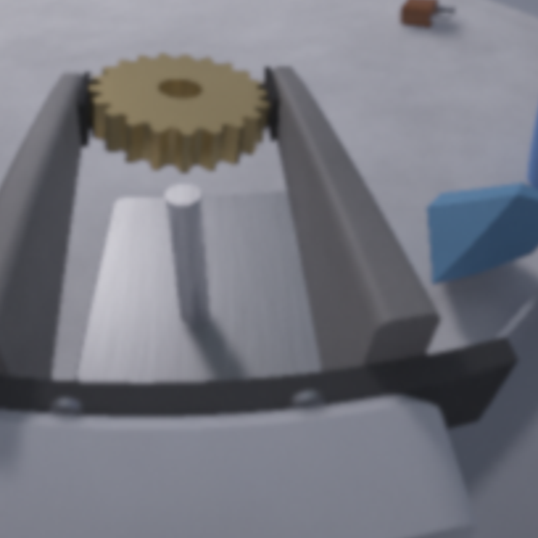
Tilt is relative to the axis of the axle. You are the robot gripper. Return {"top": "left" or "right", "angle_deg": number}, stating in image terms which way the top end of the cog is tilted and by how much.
{"top": "right", "angle_deg": 8}

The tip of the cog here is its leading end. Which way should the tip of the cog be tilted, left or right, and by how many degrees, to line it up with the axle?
Right, 8 degrees

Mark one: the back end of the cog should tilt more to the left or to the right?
left
